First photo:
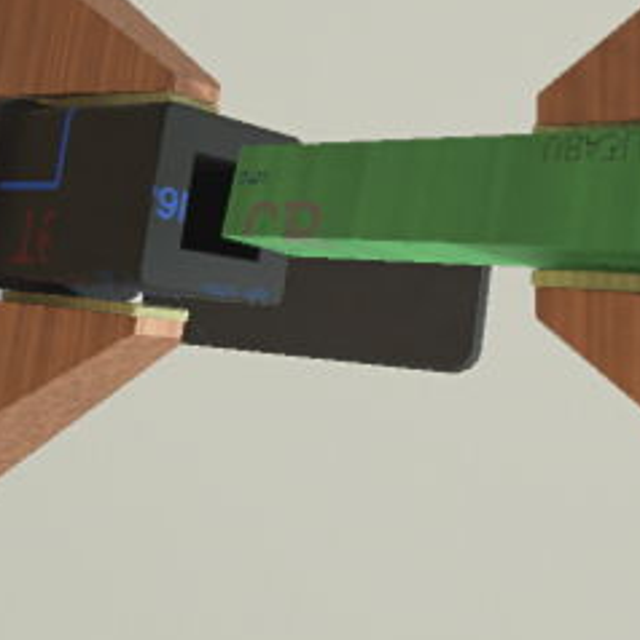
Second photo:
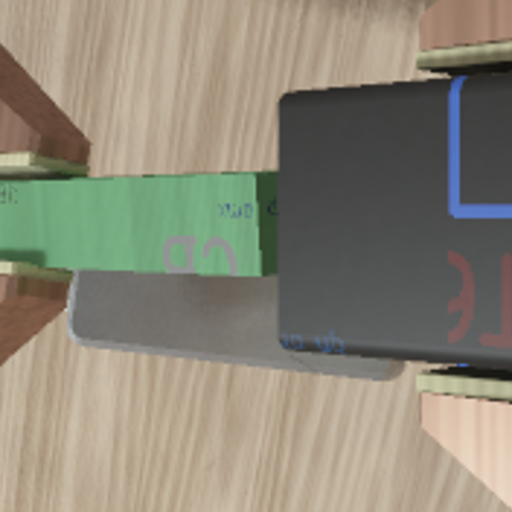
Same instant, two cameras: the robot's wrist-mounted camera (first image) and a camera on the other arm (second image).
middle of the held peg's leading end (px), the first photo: (268, 202)
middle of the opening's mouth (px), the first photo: (227, 208)
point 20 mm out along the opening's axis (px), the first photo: (355, 210)
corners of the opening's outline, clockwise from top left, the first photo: (196, 151), (271, 171), (257, 261), (181, 247)
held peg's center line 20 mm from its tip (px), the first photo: (406, 202)
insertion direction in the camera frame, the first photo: [-0.83, -0.01, 0.56]
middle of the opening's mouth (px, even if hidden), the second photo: (360, 221)
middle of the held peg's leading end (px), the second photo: (295, 221)
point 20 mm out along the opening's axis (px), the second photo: (199, 221)
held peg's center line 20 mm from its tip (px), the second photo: (161, 220)
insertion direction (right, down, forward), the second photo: [0.80, 0.00, -0.60]
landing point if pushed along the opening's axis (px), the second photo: (392, 221)
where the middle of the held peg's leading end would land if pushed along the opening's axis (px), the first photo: (196, 201)

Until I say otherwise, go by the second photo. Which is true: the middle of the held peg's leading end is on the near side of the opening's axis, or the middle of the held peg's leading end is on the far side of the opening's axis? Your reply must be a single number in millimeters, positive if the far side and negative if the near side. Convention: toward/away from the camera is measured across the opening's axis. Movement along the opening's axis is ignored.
4

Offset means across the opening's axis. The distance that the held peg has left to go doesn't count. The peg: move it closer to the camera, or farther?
Closer

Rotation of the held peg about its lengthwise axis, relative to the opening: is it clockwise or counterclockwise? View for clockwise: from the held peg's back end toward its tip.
clockwise

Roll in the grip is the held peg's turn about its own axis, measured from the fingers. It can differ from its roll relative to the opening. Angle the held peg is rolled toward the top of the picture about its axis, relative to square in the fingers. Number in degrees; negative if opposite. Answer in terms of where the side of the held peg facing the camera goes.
-14

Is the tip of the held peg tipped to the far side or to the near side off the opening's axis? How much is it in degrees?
2° to the near side

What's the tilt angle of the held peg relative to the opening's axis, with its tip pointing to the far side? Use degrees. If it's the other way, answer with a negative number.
-2

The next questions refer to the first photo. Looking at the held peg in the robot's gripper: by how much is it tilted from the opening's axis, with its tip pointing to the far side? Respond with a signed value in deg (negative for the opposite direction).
2

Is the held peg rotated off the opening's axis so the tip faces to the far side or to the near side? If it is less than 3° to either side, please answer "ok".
ok
